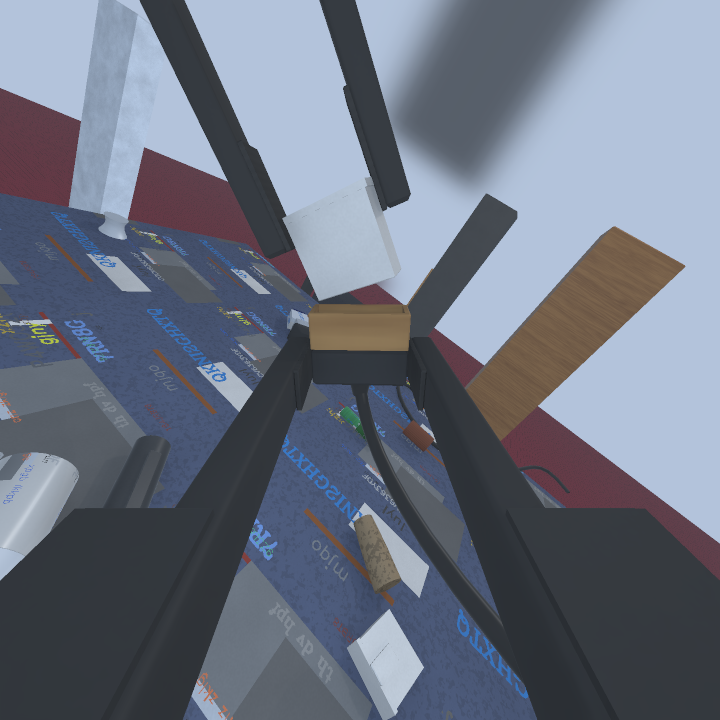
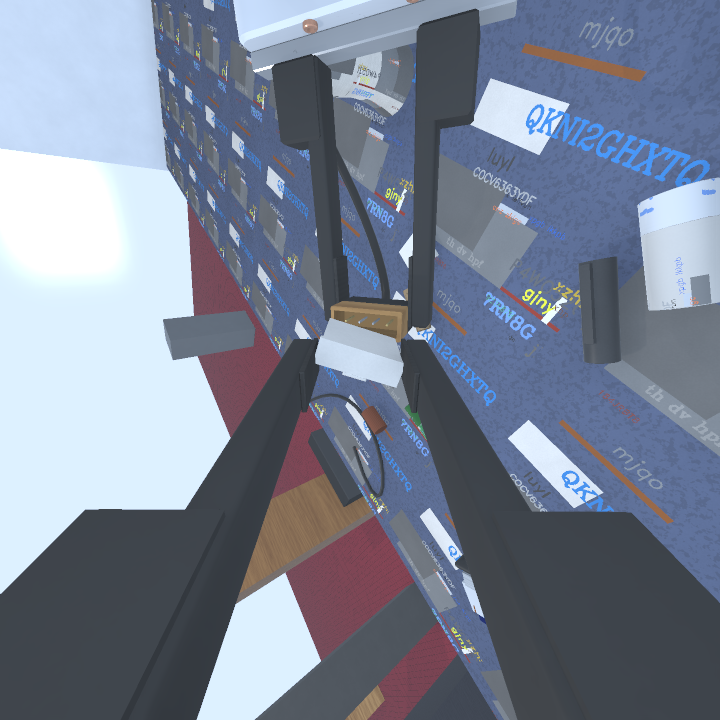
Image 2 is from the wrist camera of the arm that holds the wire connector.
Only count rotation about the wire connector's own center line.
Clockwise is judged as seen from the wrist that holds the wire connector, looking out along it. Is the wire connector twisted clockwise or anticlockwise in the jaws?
Clockwise
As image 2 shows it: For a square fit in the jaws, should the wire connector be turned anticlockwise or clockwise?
Anticlockwise
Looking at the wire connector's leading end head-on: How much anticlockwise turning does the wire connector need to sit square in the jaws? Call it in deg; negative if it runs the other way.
-17.9
